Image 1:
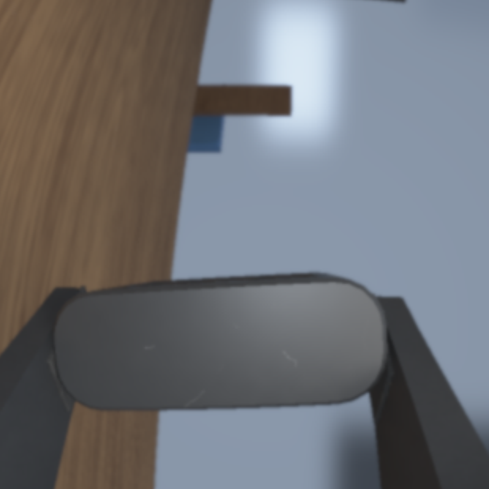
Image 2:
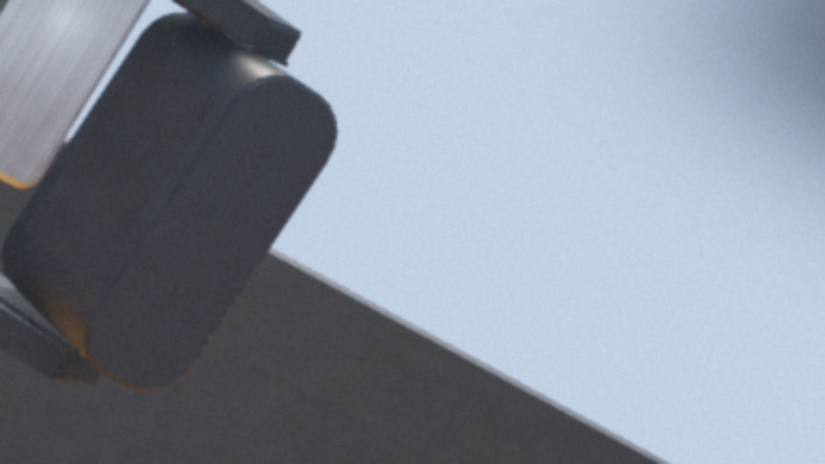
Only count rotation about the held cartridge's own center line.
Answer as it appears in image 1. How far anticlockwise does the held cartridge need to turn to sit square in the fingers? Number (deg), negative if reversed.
-5
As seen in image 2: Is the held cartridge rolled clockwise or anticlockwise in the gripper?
clockwise
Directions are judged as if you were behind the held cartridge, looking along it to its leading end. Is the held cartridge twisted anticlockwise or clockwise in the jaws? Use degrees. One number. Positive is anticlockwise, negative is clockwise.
+5
